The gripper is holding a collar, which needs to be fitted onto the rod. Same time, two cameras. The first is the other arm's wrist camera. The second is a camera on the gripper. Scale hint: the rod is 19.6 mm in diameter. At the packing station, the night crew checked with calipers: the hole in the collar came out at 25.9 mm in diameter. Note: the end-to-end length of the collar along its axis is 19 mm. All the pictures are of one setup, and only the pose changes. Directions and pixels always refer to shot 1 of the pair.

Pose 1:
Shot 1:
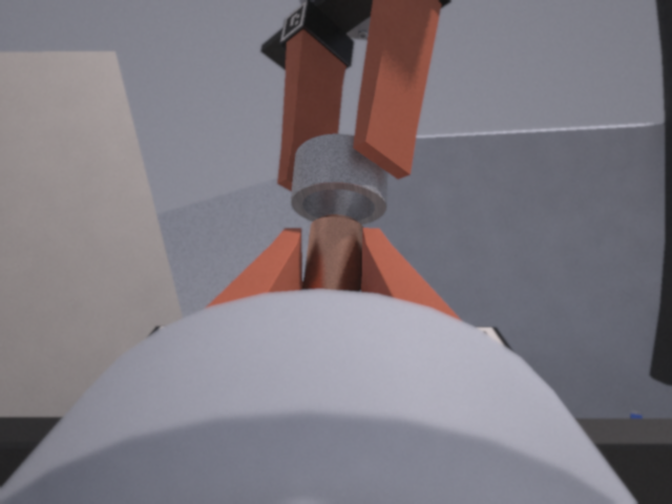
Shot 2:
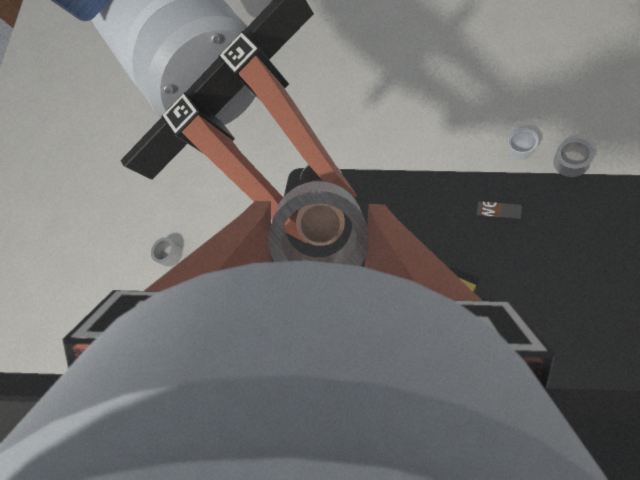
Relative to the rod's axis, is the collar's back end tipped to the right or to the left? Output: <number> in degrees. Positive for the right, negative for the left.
-2

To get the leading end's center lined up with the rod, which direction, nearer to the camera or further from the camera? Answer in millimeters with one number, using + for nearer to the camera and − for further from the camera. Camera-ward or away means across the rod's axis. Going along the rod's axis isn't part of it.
-1.4

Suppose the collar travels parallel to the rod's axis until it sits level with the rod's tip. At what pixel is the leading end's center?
[337, 222]

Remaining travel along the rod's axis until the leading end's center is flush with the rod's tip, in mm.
6.1 mm

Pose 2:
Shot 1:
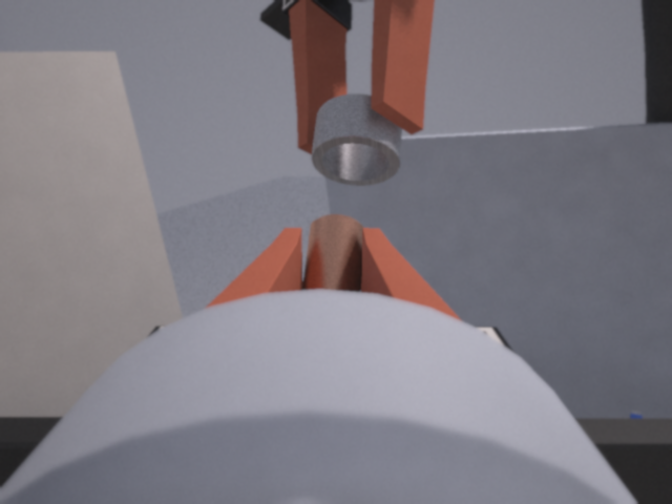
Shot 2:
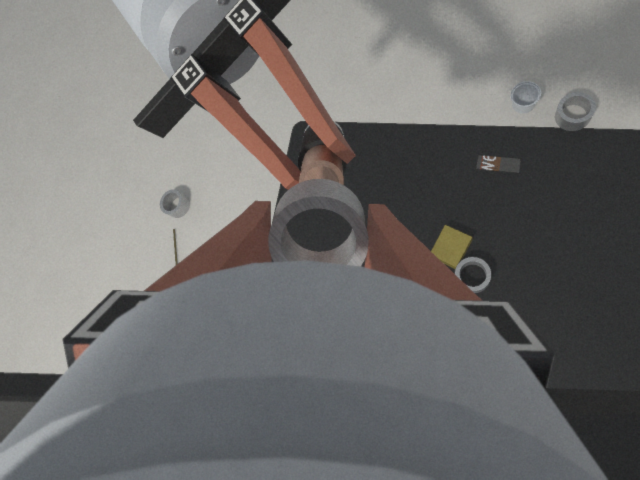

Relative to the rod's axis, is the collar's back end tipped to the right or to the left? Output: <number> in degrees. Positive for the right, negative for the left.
0

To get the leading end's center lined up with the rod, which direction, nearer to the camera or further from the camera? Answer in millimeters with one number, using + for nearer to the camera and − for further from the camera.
4.0

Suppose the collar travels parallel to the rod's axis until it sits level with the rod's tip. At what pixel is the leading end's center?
[349, 230]

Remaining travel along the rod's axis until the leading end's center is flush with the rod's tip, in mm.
28.4 mm
